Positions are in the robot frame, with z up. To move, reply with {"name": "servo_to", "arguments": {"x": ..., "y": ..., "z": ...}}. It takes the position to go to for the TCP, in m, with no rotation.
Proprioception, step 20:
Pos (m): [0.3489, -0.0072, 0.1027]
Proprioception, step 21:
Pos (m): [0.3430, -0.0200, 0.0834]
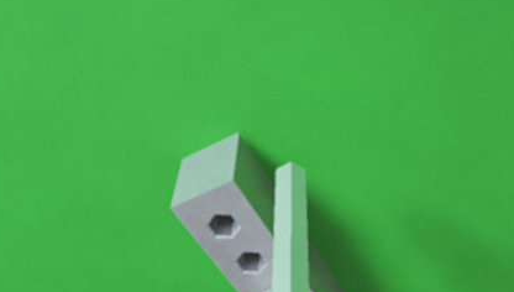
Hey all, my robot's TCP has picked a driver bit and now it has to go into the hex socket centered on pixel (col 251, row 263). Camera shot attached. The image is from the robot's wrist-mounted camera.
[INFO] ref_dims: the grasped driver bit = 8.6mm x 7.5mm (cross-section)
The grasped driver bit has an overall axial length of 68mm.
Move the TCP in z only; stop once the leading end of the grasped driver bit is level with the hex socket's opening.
{"name": "servo_to", "arguments": {"x": 0.3430, "y": -0.0200, "z": 0.0808}}
